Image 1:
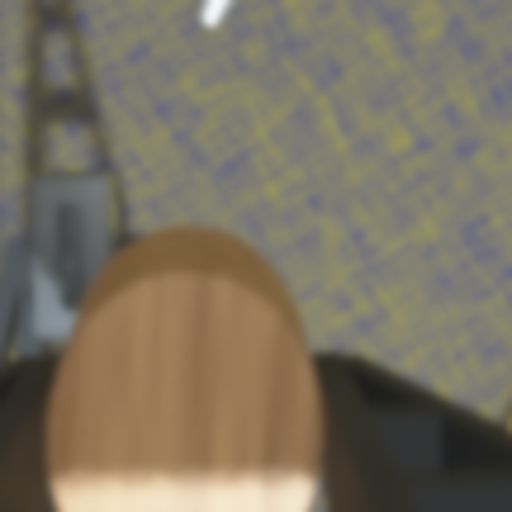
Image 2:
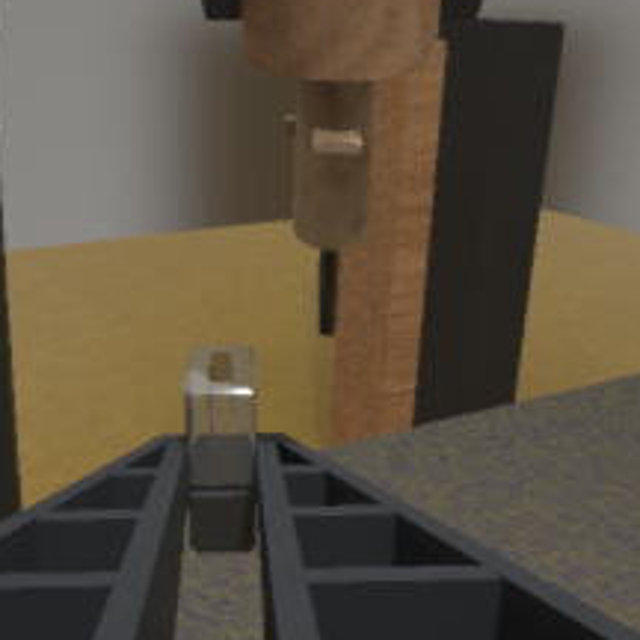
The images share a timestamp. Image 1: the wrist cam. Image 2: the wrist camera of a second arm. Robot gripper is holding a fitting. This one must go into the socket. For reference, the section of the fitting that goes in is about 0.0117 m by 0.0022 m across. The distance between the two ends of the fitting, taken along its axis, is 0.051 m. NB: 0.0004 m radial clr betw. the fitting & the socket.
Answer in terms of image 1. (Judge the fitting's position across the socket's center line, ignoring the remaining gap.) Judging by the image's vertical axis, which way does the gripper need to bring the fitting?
Up

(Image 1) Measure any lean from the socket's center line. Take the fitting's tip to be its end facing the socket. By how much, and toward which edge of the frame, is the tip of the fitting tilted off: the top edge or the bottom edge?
7° toward the top edge

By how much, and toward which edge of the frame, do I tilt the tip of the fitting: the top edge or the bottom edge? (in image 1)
7° toward the bottom edge

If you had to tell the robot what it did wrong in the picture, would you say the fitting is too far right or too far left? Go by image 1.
I'd say it's too far right.

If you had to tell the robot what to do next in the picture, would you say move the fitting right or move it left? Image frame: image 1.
I'd say move it left.

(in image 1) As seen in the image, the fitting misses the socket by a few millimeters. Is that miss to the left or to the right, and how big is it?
To the right, 14 mm
